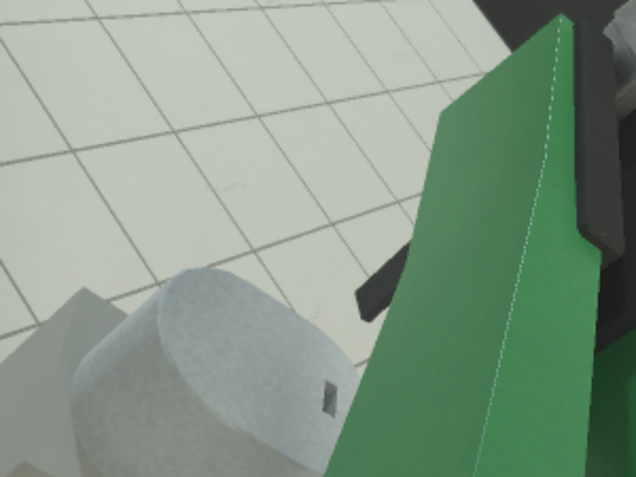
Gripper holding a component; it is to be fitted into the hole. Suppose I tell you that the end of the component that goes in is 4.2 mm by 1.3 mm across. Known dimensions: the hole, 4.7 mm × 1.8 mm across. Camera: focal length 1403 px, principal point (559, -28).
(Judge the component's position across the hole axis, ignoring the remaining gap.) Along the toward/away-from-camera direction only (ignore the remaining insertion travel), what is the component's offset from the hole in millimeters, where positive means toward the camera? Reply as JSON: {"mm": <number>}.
{"mm": -2.1}

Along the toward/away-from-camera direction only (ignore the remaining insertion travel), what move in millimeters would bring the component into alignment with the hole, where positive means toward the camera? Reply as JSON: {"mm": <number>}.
{"mm": 2.1}

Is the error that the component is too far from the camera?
Yes

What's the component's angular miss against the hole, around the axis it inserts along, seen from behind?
14 degrees counterclockwise

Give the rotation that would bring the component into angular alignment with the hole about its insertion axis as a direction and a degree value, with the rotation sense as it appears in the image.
clockwise 14 deg

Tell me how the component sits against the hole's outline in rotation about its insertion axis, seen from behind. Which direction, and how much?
Counterclockwise, 14 degrees

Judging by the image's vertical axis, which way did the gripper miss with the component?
Up

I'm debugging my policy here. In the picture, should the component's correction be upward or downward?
Downward

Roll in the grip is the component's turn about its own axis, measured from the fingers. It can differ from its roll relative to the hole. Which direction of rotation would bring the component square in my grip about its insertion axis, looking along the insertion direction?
Clockwise

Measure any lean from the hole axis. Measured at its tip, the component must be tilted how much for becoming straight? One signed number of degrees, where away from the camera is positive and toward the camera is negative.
+5°

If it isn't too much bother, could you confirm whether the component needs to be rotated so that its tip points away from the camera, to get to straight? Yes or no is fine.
Yes

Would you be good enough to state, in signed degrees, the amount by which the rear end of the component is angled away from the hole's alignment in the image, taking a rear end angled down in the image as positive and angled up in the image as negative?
-2°

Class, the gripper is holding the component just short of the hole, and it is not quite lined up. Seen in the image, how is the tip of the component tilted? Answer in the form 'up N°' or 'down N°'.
down 2°

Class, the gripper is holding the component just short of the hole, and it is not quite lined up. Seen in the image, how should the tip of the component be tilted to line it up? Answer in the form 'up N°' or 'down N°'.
up 2°
